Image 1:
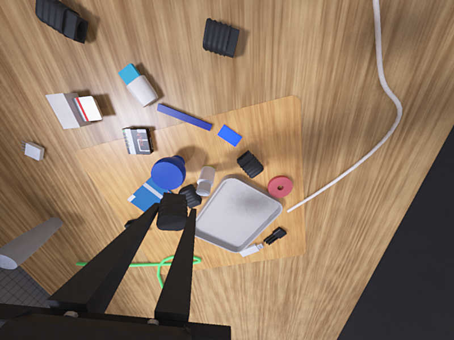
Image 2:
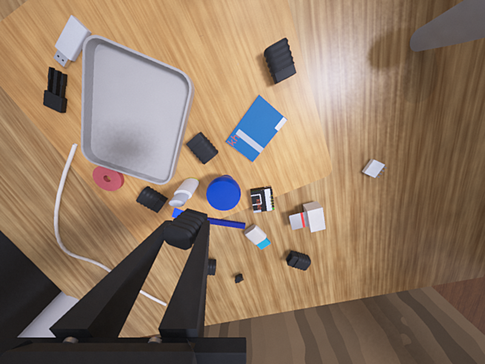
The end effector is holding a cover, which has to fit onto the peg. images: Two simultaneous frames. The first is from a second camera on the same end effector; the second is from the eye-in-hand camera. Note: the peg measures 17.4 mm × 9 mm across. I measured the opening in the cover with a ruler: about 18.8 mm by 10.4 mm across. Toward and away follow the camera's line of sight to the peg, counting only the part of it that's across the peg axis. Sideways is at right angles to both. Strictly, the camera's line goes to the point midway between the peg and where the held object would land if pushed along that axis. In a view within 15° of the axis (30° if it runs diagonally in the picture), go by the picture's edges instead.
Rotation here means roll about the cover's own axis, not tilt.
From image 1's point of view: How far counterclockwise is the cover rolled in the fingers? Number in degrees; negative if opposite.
-9
